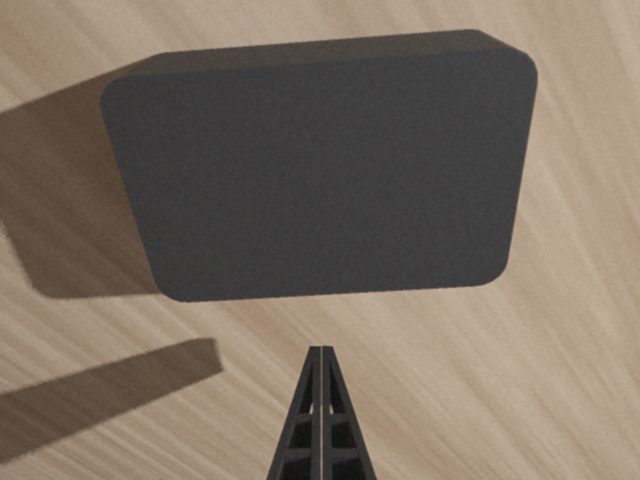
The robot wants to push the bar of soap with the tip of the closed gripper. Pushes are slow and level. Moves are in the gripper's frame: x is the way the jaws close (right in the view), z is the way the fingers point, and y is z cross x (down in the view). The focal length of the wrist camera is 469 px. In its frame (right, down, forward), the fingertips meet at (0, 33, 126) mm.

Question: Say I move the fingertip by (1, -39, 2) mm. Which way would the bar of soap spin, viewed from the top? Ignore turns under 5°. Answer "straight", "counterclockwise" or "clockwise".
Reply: straight
